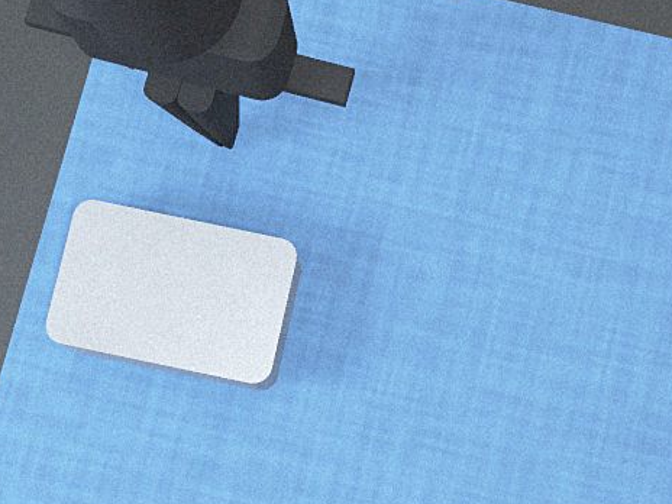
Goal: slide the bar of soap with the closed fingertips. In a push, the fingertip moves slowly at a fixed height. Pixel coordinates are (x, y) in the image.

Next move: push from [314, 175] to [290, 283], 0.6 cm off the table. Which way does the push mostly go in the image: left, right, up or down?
down

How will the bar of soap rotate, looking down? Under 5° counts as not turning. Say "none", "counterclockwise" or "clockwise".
clockwise
